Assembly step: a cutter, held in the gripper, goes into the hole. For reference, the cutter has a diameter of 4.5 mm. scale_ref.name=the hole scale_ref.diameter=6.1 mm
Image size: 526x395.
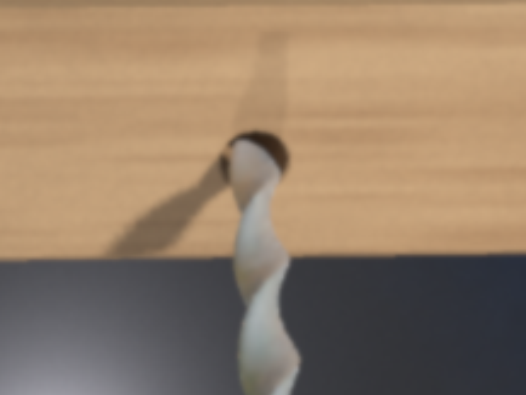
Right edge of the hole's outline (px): (288, 157)
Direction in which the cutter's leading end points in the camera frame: [0.01, -0.51, 0.86]
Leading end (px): (253, 155)
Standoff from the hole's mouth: 0 mm

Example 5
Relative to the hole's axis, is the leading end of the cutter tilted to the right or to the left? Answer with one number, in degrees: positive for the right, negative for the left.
2

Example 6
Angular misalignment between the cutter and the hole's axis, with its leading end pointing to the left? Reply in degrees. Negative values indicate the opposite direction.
-2

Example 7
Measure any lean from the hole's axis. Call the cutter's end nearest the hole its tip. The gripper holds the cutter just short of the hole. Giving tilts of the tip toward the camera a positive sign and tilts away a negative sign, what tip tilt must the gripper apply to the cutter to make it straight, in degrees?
-3°

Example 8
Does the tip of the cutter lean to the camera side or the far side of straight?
It leans to the camera side, by 3°.
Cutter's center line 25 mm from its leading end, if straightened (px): (281, 343)

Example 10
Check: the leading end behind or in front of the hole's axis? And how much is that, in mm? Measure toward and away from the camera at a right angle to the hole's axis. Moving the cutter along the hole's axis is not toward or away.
In front, 1 mm
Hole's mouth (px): (254, 161)
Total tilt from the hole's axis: 4°
